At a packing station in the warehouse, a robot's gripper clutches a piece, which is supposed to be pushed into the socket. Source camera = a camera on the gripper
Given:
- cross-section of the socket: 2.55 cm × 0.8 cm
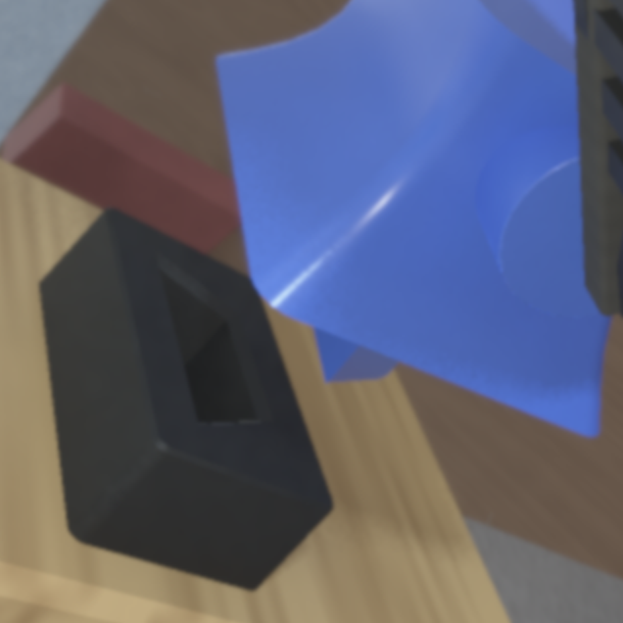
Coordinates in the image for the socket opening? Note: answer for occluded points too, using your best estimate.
(215, 347)
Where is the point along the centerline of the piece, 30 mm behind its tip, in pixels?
(519, 101)
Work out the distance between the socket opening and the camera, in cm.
12.8 cm
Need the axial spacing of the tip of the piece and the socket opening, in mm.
10 mm
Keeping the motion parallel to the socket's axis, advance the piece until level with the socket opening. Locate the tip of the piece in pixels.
(272, 387)
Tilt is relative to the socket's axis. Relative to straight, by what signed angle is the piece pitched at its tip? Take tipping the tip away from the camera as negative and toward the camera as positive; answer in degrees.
-7°
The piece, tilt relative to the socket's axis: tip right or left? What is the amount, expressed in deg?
Right, 3 degrees
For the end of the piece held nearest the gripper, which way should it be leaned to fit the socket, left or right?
right
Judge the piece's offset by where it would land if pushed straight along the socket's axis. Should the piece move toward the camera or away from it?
toward
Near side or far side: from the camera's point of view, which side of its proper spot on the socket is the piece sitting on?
Far side
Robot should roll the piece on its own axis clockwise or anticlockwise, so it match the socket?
anticlockwise
